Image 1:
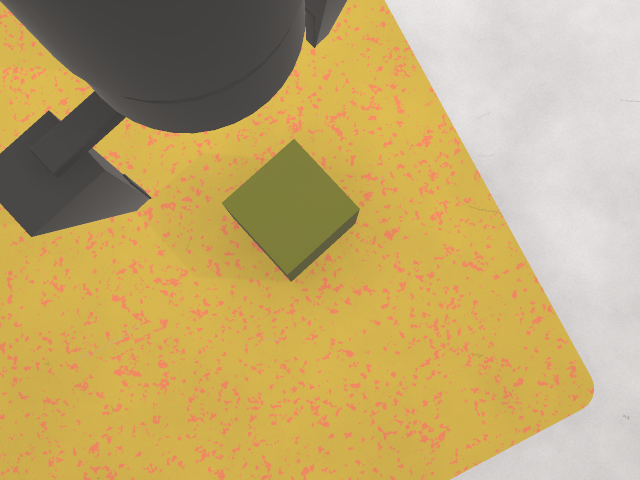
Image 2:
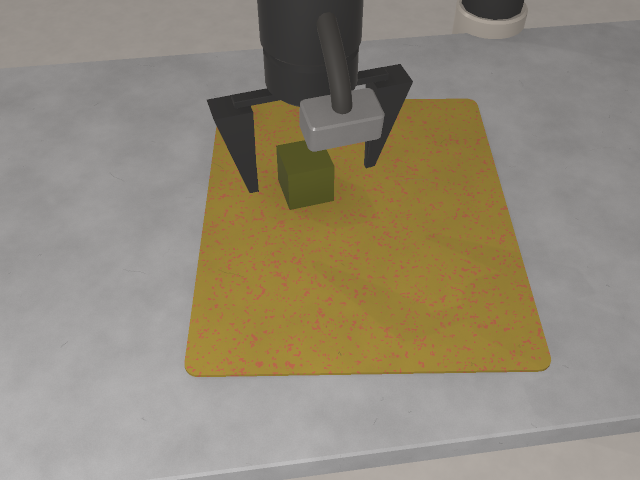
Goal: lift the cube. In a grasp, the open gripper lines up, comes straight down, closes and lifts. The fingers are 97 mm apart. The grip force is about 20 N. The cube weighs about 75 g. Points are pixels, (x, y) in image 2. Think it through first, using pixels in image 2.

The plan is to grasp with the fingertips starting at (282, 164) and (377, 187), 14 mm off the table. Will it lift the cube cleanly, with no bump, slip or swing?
Way in: clear.
The fingers overlap it by 30 mm from their tips.
They meet a corner or a slope.
That's too steep for friction to hold.
Answer: No
